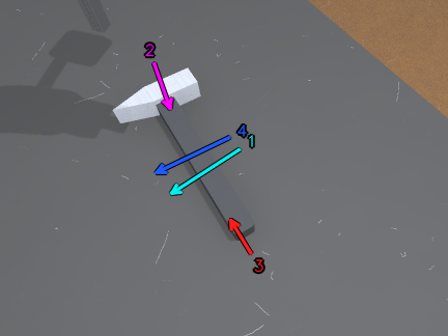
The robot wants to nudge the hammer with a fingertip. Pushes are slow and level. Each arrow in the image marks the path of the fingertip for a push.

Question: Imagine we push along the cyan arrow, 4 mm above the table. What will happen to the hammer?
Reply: It slides, and turns clockwise by about 30° (seen from above).
